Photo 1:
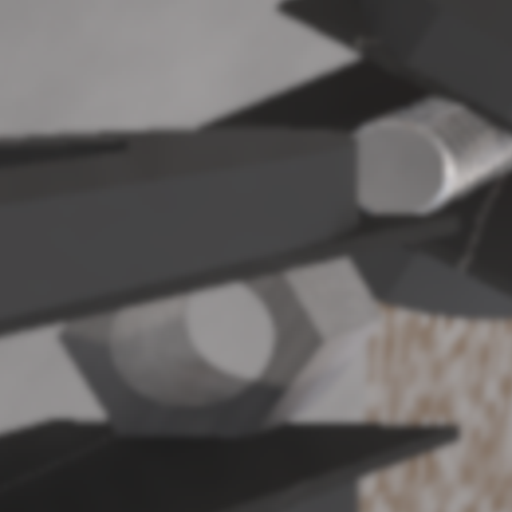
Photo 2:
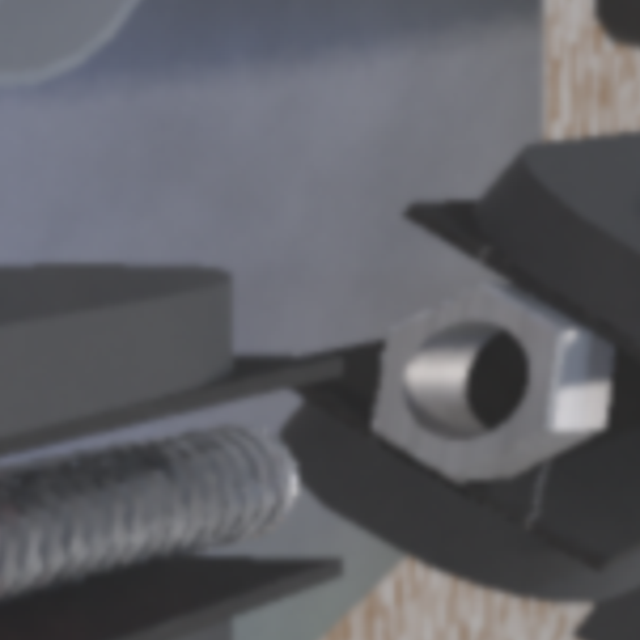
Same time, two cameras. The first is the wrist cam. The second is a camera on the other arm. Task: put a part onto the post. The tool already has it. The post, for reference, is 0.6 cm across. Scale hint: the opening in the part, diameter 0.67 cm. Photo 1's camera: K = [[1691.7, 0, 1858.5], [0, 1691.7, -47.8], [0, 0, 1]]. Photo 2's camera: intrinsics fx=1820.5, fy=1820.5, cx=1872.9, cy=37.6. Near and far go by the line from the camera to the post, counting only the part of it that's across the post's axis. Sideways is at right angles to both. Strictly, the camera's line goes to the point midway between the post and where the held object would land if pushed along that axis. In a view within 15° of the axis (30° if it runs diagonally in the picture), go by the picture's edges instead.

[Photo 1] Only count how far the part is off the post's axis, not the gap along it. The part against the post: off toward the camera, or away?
away
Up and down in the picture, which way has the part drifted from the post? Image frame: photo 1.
Down
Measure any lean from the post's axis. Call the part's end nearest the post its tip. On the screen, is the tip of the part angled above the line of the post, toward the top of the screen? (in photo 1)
No
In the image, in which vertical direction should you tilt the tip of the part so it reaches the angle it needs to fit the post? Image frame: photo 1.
Up
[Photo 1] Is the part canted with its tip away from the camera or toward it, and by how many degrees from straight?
Tip away from the camera, 5°
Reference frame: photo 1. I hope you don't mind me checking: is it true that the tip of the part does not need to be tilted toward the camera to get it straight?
No
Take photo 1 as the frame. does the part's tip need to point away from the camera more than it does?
no
